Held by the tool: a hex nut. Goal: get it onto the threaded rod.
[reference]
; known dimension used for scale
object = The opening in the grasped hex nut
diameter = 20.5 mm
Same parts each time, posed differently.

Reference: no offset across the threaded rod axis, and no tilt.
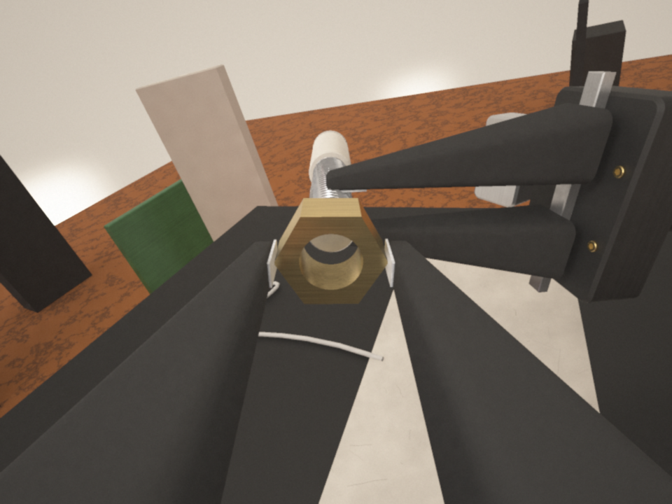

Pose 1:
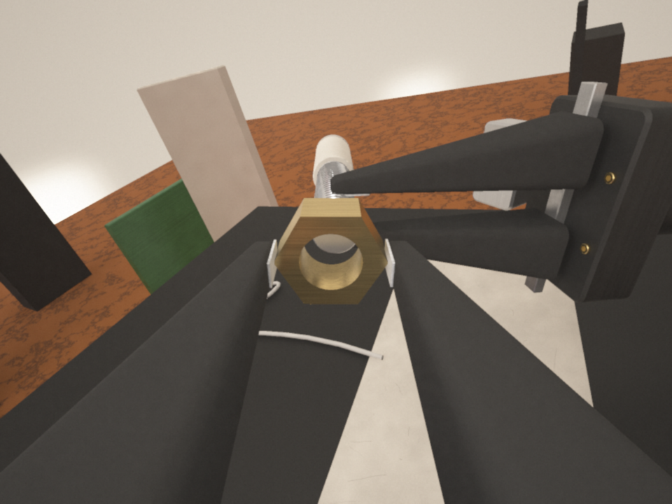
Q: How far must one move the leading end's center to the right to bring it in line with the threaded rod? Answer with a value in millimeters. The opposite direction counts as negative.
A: 1.6
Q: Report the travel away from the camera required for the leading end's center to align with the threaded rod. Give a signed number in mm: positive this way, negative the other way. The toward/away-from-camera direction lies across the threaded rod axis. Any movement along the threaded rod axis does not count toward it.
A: 3.9
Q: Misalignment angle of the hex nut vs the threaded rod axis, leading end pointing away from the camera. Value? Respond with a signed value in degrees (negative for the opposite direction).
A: 0
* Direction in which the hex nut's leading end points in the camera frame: [0.00, -0.47, 0.89]

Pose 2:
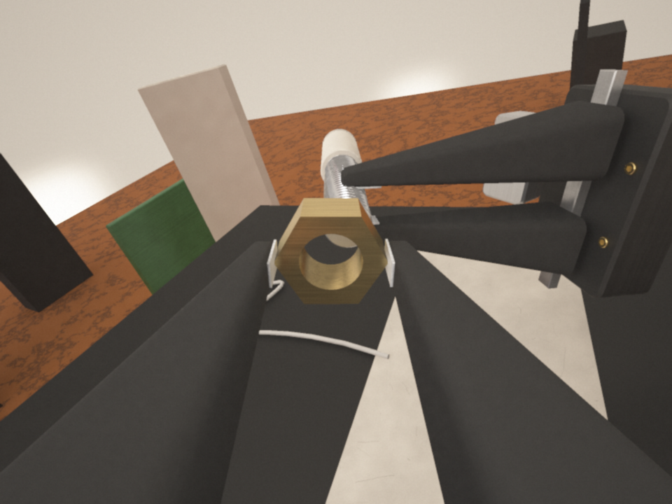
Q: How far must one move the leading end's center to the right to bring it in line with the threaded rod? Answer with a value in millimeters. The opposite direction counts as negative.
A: 6.5
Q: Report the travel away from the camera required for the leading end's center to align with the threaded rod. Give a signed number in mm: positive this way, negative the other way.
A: -0.2
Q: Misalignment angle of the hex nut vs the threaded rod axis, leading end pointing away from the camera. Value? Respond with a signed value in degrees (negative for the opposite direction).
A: 0
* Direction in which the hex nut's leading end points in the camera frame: [-0.01, -0.46, 0.89]

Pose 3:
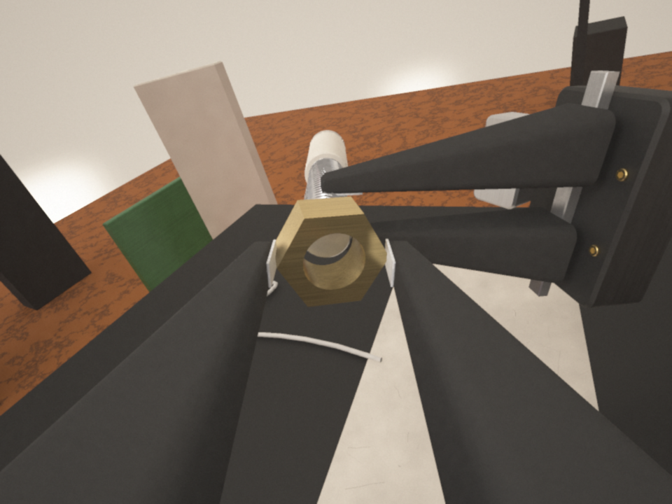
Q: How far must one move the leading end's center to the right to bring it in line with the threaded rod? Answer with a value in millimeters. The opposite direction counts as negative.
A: 0.0
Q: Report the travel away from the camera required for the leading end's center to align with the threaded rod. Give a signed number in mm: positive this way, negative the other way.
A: -0.1
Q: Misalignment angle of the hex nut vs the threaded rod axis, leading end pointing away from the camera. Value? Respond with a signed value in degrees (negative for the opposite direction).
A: 1
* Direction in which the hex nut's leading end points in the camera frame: [-0.21, -0.45, 0.87]

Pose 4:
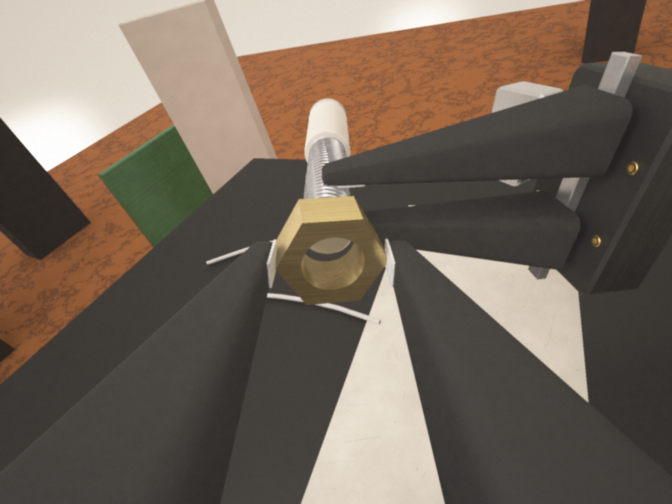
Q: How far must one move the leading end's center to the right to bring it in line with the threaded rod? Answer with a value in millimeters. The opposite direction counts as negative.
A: -0.2
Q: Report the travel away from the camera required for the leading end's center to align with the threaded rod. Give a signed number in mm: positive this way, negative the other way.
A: 0.0
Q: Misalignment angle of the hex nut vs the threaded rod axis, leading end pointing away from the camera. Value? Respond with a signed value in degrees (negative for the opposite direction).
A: 3
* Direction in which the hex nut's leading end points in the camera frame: [-0.14, -0.54, 0.83]

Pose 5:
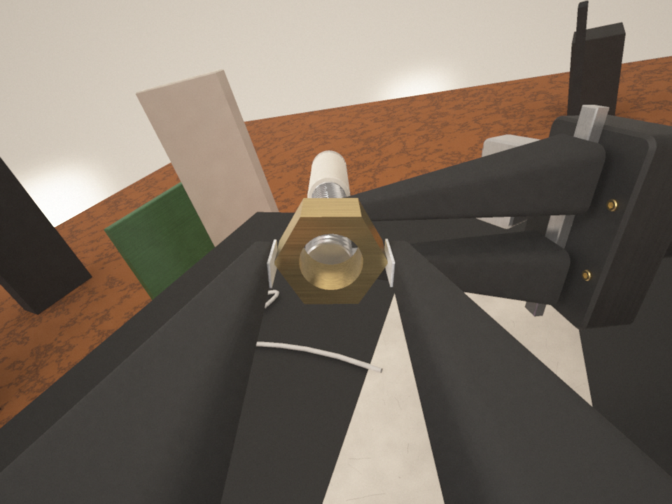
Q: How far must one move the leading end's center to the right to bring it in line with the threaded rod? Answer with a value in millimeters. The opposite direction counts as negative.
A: -0.9
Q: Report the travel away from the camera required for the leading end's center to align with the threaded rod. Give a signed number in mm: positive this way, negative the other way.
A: 12.9
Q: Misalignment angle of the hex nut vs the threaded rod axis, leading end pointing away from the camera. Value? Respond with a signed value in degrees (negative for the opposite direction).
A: 0
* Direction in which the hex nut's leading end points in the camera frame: [-0.01, -0.47, 0.88]

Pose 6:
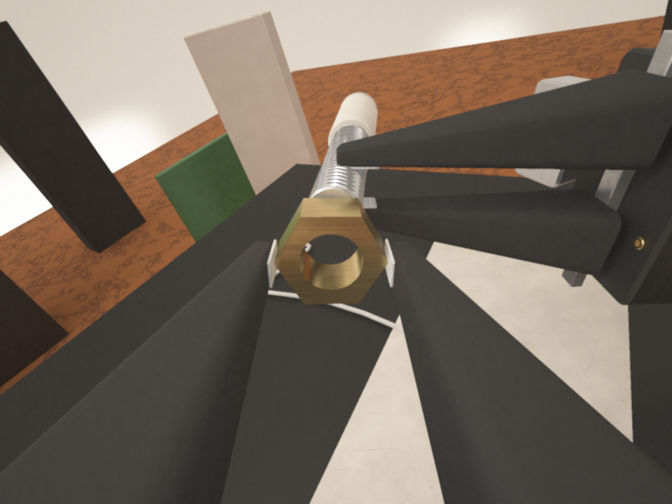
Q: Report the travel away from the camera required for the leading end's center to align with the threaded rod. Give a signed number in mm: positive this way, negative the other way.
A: -9.5
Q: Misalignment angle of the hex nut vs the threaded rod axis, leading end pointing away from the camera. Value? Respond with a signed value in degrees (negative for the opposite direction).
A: 8
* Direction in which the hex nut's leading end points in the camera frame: [-0.01, -0.47, 0.88]

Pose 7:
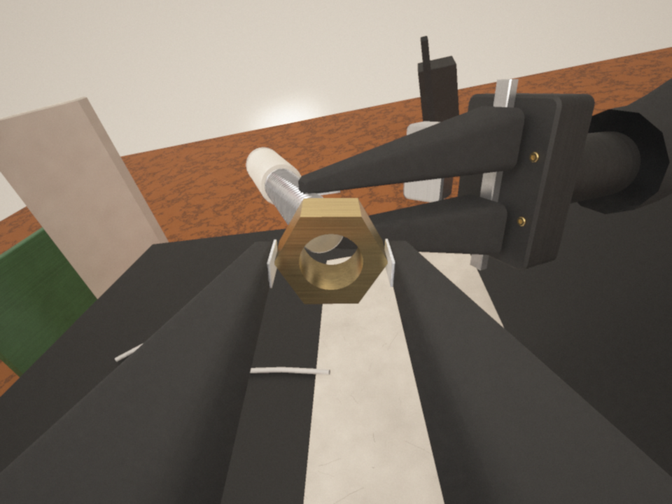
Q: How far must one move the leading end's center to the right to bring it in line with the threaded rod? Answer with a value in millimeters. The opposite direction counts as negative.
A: -0.1
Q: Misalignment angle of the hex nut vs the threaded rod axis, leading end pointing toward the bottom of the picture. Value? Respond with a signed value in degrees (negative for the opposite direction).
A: -4
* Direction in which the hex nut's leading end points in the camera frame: [-0.01, -0.47, 0.88]
